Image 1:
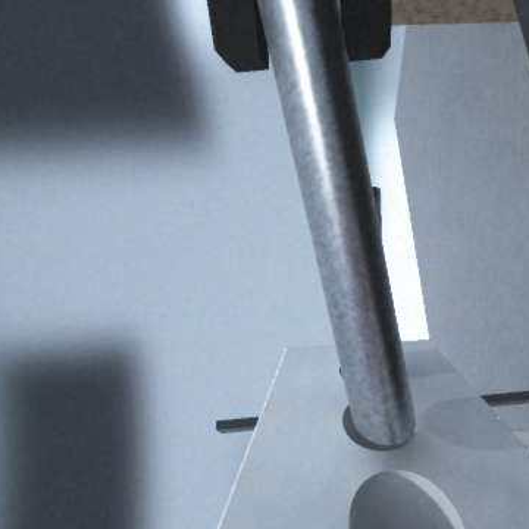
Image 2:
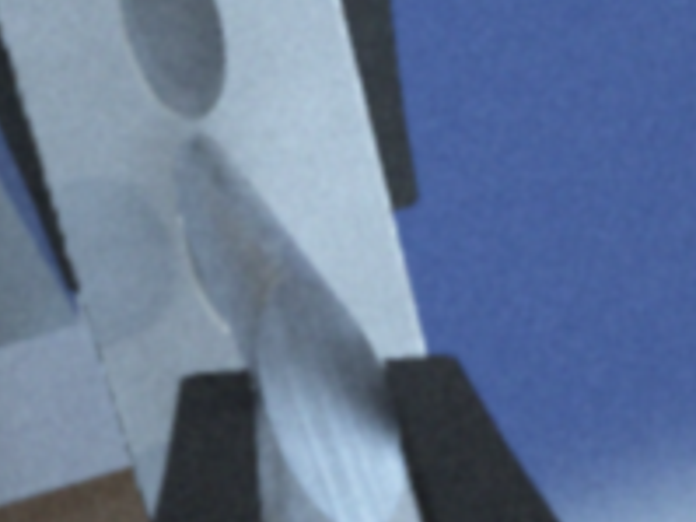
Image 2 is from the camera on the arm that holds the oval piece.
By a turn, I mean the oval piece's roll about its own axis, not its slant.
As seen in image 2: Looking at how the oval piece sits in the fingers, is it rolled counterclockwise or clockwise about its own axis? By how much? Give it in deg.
Counterclockwise, 16 deg

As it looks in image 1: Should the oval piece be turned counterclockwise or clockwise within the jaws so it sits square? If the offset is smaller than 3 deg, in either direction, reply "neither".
Clockwise

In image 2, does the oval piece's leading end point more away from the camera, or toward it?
Away

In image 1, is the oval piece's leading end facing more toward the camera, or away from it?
Away

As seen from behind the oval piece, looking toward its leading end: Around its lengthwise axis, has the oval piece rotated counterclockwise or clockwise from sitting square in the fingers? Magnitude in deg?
Counterclockwise, 16 deg

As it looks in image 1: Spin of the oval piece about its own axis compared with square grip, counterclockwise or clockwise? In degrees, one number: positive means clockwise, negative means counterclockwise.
-16
